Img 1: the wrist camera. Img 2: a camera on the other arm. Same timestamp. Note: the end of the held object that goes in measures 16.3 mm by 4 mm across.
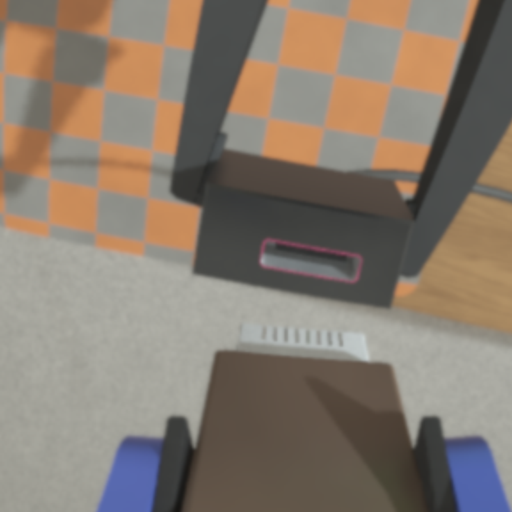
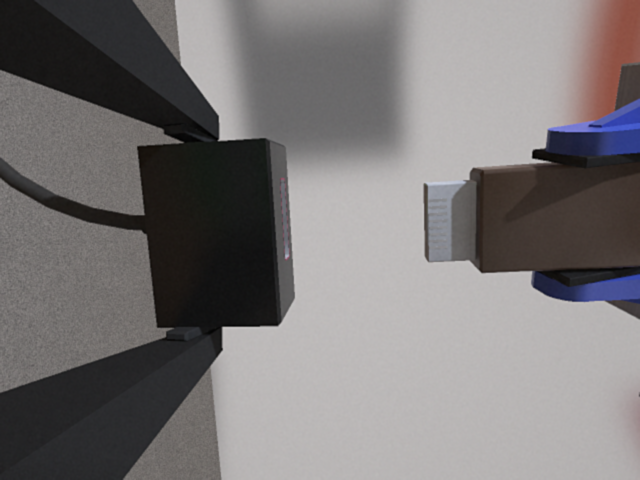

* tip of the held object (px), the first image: (300, 340)
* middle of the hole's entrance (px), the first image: (310, 261)
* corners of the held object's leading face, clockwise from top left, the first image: (240, 322), (363, 332), (359, 357), (238, 347)
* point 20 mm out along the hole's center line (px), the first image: (312, 314)
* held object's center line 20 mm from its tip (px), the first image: (302, 436)
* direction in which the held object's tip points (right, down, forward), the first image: [-0.01, -0.21, 0.98]
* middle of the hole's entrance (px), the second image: (284, 219)
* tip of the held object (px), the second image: (425, 222)
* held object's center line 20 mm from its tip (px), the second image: (525, 217)
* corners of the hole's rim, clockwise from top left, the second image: (280, 179), (284, 179), (289, 255), (285, 259)
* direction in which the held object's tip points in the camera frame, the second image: [-0.99, 0.05, 0.09]
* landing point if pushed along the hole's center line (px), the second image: (284, 228)
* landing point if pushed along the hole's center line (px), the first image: (301, 254)
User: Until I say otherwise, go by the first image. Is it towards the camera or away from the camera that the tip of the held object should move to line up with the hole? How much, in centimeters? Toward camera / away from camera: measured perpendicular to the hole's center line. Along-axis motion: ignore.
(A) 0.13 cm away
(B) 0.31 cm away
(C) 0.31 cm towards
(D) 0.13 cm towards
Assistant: A
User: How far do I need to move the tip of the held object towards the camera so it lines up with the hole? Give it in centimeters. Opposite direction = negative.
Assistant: -0.13
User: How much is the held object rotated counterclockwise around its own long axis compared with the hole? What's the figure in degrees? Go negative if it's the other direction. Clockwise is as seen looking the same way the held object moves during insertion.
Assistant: 5
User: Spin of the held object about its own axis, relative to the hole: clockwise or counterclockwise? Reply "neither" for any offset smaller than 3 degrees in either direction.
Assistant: counterclockwise
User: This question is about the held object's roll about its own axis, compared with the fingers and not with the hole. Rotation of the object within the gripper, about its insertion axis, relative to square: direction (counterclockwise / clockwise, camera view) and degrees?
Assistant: clockwise, 6°
